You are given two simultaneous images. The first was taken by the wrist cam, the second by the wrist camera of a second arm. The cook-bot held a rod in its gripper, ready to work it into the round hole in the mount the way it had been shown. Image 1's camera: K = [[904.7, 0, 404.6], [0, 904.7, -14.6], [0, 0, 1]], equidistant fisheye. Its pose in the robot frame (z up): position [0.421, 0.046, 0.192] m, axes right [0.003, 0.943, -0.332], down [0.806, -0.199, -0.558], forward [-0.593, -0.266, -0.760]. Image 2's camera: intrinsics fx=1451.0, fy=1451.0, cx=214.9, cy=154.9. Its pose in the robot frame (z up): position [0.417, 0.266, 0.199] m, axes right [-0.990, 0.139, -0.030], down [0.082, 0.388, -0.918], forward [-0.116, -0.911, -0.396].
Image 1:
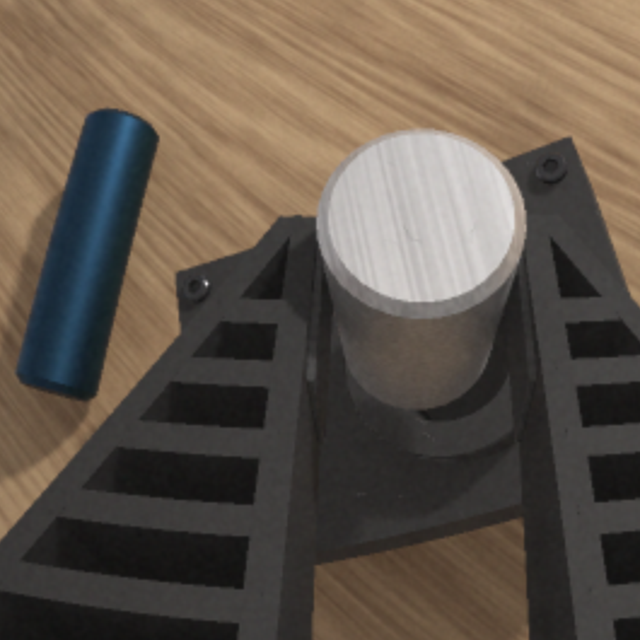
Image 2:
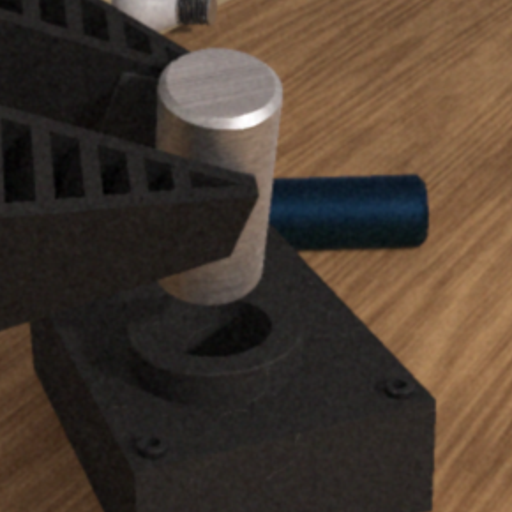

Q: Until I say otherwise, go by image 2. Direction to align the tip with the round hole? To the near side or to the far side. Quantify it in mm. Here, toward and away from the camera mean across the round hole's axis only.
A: 0.1 mm to the near side
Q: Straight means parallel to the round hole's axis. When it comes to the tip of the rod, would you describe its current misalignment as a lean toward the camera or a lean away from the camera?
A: Away
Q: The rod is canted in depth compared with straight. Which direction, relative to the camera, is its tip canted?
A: Away from the camera
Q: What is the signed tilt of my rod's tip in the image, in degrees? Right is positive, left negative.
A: -5°
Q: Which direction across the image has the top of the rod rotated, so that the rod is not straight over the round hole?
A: Right
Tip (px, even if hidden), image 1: (416, 341)
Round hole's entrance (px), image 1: (443, 352)
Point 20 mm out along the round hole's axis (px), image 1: (405, 325)
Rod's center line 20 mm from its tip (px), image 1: (418, 301)
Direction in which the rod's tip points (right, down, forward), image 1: [0.00, 0.62, 0.78]
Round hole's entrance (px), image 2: (214, 326)
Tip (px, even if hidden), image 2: (206, 267)
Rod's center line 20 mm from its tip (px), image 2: (212, 198)
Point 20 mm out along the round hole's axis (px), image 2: (211, 242)
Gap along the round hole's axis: 14.0 mm
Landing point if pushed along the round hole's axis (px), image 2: (208, 326)
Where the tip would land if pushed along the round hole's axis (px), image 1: (442, 359)
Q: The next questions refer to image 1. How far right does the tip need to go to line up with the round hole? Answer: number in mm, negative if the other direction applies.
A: 0.2
